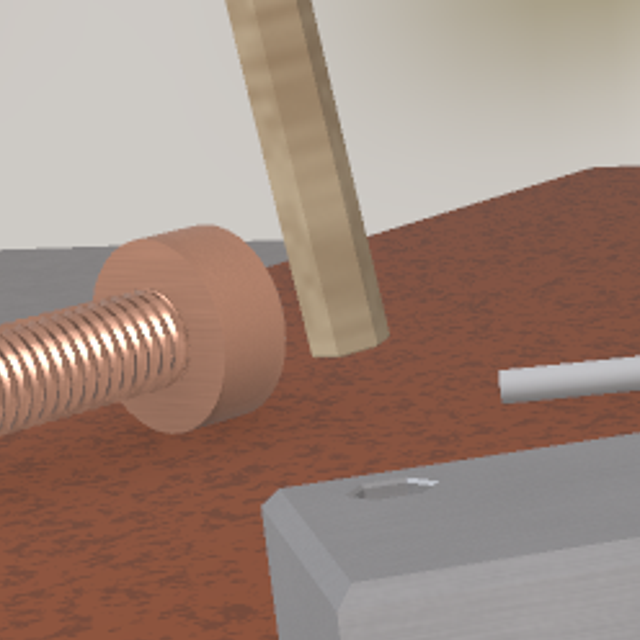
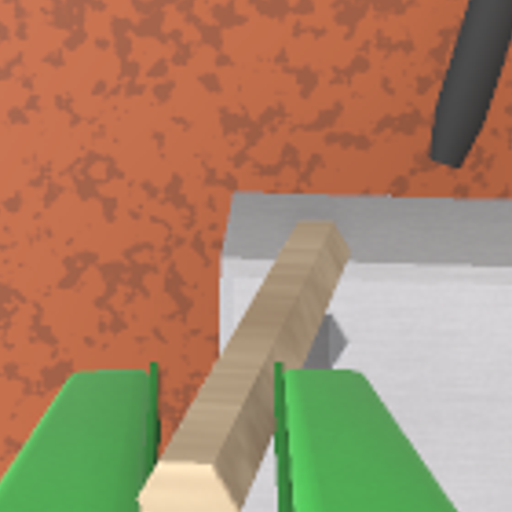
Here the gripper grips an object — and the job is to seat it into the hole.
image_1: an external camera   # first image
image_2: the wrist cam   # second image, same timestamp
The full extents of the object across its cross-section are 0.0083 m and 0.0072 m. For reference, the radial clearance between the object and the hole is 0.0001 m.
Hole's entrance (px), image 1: (391, 488)
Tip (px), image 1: (351, 347)
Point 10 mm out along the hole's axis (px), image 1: (379, 388)
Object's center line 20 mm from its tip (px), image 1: (305, 153)
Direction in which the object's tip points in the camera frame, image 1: [0.24, 0.90, 0.36]
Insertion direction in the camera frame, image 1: [0.12, 0.93, 0.35]
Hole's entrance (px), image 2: (313, 343)
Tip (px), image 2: (316, 250)
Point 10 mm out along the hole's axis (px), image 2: (313, 366)
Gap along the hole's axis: 12.0 mm
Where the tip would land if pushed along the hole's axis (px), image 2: (316, 228)
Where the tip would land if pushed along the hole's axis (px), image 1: (365, 462)
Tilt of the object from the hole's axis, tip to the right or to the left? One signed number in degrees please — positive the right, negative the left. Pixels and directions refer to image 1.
7
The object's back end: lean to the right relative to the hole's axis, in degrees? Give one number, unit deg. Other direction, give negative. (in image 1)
-7
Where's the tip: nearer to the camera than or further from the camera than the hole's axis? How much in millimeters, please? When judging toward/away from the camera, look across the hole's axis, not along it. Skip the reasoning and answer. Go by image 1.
14.7 mm further
